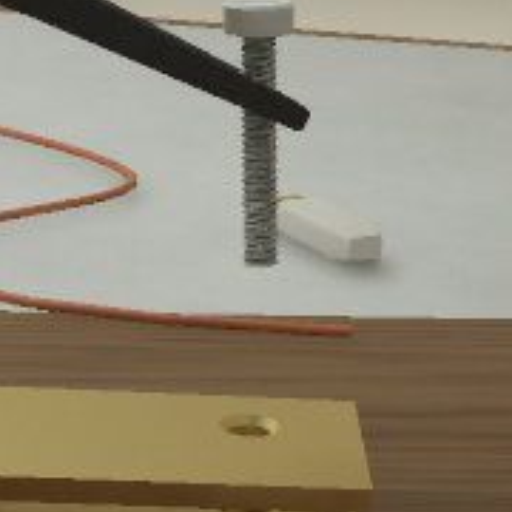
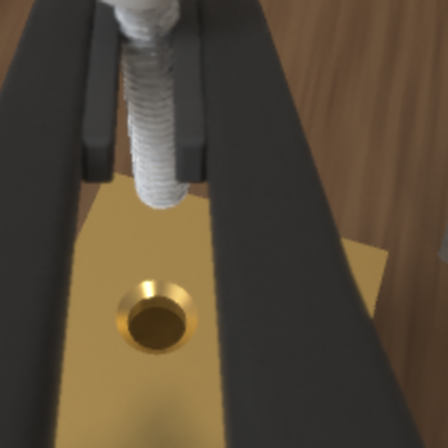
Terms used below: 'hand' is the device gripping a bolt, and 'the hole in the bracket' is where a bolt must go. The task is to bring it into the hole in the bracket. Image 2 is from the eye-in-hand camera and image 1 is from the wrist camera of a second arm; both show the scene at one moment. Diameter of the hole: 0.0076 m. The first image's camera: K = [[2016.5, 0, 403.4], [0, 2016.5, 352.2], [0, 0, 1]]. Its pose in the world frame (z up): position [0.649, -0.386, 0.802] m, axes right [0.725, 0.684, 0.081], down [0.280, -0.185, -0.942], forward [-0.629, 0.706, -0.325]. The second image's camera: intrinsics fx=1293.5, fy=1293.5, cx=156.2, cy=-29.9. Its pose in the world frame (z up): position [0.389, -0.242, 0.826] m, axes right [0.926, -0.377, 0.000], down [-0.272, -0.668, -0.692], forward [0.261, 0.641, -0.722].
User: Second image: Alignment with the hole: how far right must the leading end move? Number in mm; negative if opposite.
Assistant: -0.6

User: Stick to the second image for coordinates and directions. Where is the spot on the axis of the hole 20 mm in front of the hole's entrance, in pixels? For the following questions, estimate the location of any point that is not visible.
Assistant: (156, 230)

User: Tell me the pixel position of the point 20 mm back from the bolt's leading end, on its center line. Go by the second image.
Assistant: (153, 79)

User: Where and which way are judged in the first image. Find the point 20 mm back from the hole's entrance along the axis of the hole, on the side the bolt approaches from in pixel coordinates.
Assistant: (255, 312)

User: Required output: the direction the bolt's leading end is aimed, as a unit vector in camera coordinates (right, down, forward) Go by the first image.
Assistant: [-0.01, 0.95, 0.30]

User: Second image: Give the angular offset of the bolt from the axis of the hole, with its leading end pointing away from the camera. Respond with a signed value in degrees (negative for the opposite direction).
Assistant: 3

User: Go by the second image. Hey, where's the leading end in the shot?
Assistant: (162, 187)

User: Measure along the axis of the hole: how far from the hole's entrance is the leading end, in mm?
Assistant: 28.7 mm

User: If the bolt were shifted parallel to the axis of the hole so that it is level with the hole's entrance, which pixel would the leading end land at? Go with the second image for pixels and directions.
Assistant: (161, 316)

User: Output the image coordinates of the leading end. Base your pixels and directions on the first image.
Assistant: (260, 263)

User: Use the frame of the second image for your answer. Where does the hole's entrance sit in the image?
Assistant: (156, 316)

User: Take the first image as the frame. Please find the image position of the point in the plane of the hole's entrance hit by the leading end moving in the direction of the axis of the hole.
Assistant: (250, 426)

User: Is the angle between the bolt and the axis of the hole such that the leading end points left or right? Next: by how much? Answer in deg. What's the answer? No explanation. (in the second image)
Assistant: 3 deg right

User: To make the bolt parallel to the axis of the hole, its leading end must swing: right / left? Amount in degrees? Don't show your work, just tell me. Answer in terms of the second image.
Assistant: 3 deg left

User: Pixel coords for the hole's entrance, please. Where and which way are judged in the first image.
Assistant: (249, 425)
